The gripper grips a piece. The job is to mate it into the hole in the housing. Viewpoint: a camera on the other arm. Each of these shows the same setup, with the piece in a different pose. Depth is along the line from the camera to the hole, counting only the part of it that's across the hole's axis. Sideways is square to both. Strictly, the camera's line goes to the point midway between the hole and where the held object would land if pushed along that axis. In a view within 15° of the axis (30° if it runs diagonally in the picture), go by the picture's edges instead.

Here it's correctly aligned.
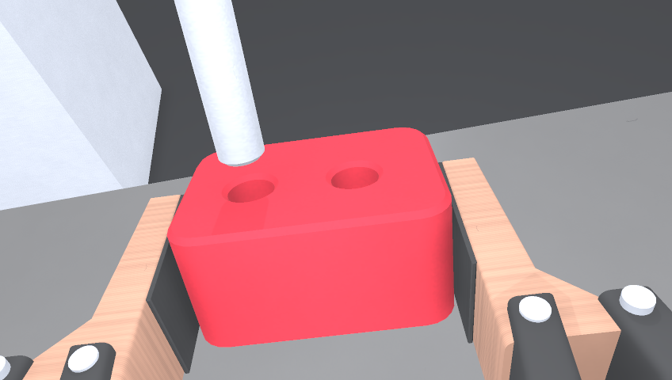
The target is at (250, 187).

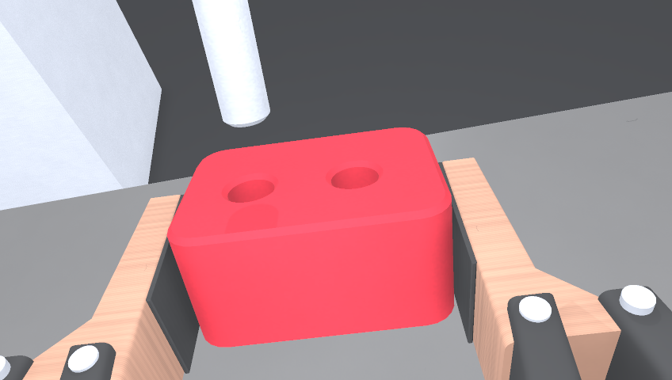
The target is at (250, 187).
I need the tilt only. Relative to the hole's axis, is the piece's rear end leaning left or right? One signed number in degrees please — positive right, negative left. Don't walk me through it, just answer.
0
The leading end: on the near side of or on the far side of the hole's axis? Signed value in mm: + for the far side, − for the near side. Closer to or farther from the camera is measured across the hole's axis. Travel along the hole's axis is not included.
1
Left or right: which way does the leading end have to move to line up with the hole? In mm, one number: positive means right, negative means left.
-3
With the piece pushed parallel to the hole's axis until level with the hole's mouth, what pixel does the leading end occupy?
(262, 181)
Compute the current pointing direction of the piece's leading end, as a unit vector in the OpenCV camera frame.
[0.13, 0.86, 0.49]

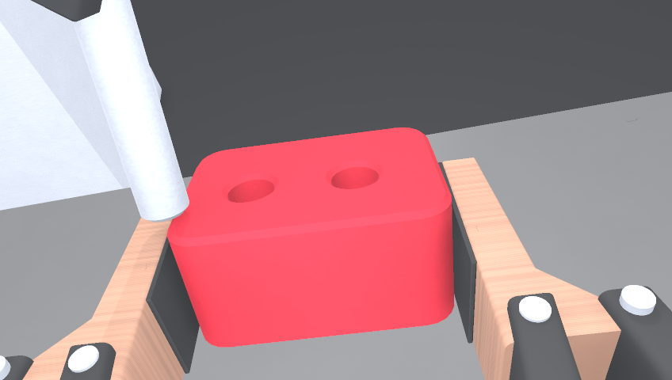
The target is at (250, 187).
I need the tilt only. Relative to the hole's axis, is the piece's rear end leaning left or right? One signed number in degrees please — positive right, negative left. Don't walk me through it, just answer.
1
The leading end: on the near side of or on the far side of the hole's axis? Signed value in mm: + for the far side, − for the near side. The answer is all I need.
-3
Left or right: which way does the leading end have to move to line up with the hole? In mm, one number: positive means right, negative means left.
18
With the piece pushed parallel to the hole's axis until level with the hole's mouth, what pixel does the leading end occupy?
(168, 217)
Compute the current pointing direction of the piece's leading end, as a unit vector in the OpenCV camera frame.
[0.12, 0.88, 0.46]

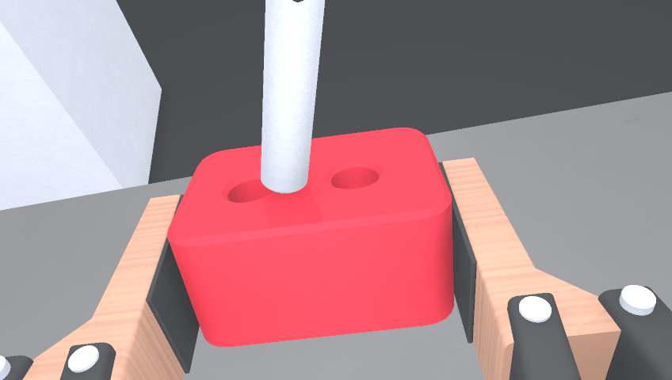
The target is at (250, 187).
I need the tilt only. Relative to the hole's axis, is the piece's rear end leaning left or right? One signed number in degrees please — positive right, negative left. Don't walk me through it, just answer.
12
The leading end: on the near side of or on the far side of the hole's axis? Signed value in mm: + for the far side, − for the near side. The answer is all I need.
-4
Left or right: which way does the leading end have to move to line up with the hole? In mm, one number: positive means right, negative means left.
-7
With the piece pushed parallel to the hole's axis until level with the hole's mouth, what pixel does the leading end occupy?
(284, 187)
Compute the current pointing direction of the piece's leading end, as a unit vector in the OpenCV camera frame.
[-0.11, 0.78, 0.61]

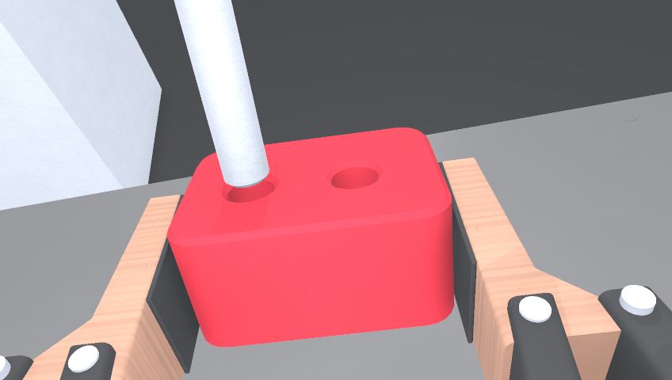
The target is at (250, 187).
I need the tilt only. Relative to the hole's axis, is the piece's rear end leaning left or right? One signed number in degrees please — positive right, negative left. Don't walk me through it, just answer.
0
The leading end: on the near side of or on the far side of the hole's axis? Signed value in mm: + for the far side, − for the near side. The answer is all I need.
0
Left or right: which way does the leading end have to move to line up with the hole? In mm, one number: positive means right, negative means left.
0
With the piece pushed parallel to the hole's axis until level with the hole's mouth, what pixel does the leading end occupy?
(249, 186)
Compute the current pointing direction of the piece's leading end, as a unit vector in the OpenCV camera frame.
[0.13, 0.86, 0.50]

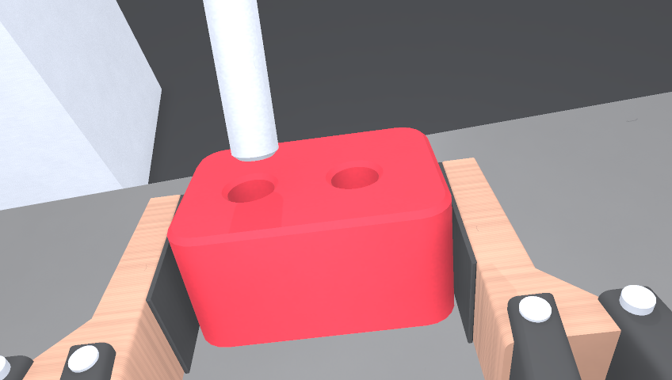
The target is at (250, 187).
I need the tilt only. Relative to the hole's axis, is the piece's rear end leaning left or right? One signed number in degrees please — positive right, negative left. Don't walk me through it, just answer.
4
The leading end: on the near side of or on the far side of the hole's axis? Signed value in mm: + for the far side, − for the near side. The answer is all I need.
-1
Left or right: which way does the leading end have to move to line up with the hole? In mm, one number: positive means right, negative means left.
-3
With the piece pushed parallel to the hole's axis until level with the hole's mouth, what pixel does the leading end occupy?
(263, 186)
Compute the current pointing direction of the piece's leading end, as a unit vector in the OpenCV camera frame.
[0.10, 0.93, 0.36]

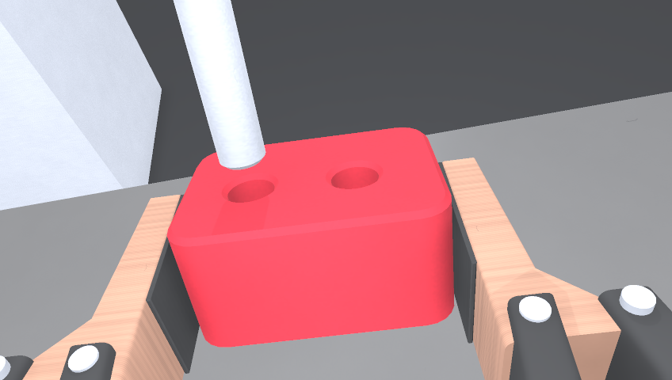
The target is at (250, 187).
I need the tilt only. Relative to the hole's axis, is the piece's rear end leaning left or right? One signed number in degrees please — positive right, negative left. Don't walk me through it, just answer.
0
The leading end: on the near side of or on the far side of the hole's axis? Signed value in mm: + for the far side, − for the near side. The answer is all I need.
0
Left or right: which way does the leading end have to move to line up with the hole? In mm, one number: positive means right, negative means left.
0
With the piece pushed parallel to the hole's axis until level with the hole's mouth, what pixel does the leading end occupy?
(250, 187)
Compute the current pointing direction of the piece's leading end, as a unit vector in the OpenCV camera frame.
[0.14, 0.86, 0.50]

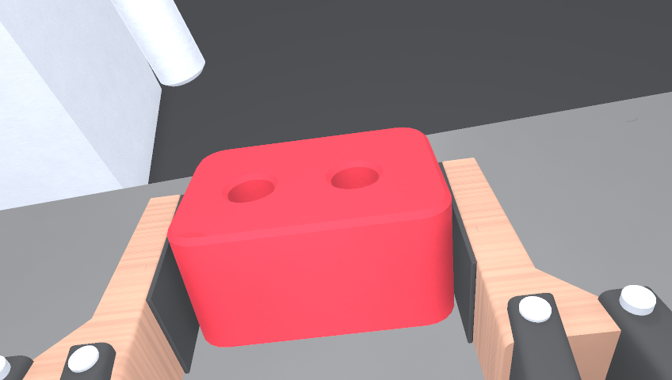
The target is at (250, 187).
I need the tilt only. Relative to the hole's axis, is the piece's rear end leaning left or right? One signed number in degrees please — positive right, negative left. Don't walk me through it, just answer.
-13
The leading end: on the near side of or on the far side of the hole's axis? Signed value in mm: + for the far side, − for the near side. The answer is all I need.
7
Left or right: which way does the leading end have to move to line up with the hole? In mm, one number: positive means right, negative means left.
7
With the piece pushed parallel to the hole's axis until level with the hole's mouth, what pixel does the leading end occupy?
(215, 181)
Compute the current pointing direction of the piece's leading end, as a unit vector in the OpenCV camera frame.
[0.30, 0.71, 0.64]
